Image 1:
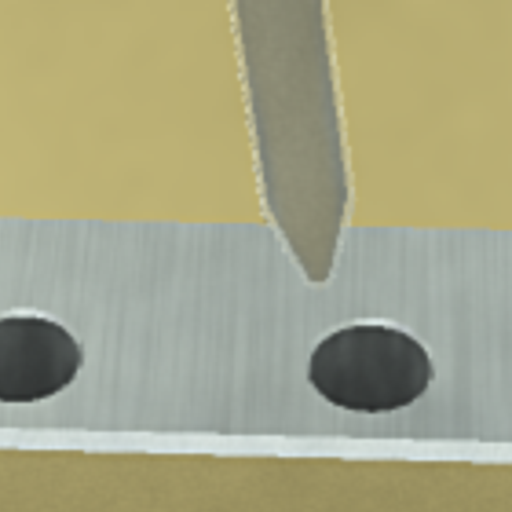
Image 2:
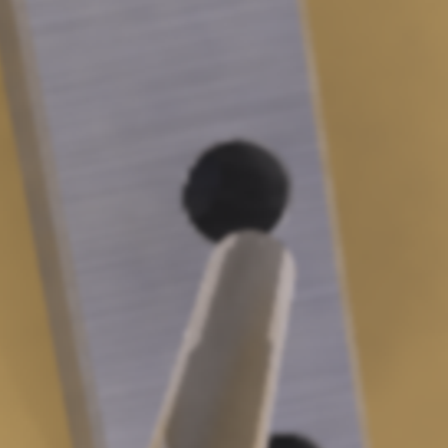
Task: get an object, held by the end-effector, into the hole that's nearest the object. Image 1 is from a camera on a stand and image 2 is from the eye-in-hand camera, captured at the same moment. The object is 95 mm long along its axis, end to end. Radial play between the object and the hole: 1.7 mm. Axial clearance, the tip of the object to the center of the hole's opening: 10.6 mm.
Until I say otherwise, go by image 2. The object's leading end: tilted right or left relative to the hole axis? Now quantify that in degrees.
right, 16 degrees
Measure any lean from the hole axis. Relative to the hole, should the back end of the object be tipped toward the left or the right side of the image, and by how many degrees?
Toward the right side, 16 degrees
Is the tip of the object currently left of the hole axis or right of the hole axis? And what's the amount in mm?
right, 0.3 mm
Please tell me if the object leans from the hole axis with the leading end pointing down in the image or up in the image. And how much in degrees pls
up, 13 degrees
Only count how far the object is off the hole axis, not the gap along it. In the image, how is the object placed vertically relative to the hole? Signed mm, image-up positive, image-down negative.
-5.7 mm
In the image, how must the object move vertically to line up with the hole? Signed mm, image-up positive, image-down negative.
+5.7 mm
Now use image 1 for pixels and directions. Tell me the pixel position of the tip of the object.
(320, 284)
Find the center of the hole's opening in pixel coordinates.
(370, 364)
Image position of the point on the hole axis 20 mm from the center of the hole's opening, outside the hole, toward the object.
(378, 223)
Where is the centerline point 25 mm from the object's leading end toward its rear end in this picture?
(286, 53)
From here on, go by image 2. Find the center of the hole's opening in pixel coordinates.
(237, 194)
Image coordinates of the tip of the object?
(256, 248)
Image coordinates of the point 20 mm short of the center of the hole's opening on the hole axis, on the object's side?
(274, 203)
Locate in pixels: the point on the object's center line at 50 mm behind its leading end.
(214, 422)
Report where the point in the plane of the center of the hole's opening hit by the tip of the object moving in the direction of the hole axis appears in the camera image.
(237, 240)
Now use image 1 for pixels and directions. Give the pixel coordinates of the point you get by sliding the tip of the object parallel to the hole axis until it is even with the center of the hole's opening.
(317, 357)
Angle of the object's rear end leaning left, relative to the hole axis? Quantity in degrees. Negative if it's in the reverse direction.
10
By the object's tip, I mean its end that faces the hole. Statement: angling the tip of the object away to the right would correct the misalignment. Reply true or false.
false
